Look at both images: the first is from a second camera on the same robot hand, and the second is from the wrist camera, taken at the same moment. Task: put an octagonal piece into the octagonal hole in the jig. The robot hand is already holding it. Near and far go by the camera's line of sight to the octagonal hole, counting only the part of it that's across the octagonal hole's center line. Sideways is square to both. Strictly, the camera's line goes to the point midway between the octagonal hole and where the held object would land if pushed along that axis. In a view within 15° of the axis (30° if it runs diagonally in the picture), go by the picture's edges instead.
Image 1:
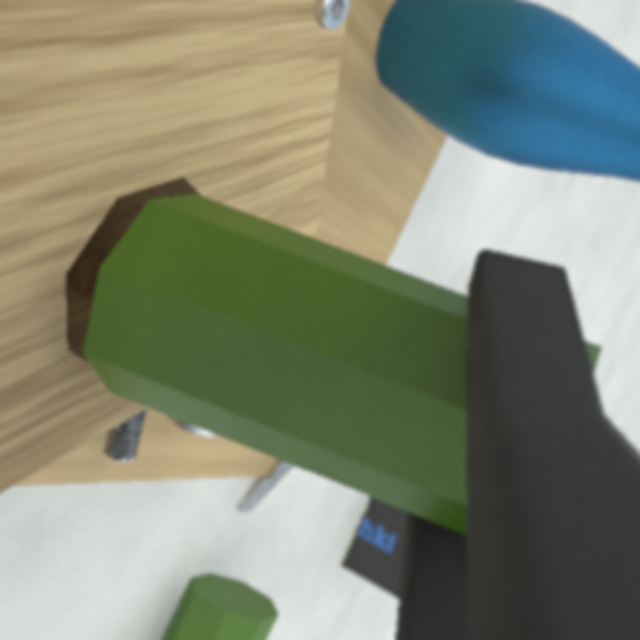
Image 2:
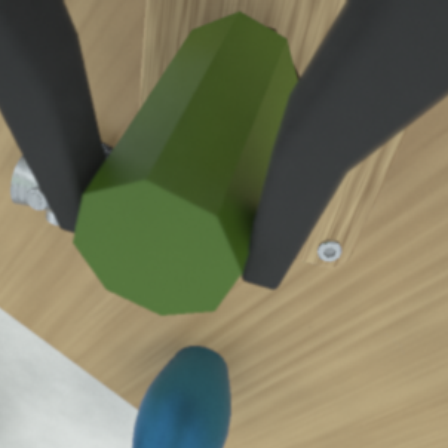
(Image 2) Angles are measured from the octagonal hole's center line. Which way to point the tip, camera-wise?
Away from the camera.
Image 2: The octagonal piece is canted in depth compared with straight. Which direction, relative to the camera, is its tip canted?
Toward the camera
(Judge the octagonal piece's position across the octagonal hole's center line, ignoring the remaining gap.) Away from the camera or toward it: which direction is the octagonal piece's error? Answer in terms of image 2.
Toward the camera.
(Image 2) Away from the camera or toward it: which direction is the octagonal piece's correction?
Away from the camera.
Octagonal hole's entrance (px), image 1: (149, 278)
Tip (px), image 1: (153, 291)
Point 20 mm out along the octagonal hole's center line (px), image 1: (288, 349)
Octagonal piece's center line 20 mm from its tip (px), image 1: (314, 354)
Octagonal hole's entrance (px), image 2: (236, 90)
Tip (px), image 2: (236, 83)
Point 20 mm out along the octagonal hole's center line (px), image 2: (217, 124)
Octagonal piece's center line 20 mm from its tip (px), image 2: (209, 140)
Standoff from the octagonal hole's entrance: 2 mm
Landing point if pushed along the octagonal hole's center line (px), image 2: (238, 80)
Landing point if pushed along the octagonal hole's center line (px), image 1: (137, 283)
